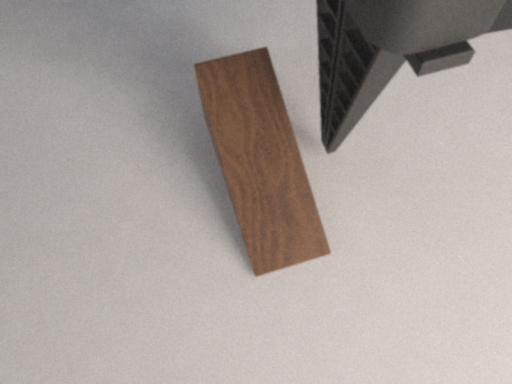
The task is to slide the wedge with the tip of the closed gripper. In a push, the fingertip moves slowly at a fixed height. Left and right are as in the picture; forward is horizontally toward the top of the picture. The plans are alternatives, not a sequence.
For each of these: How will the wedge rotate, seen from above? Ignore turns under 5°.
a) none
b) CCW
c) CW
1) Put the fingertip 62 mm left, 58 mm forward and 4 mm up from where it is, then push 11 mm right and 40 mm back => a
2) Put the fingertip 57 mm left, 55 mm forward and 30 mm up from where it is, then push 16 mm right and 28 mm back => c
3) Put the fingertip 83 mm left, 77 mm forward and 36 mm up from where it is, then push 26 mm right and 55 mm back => a
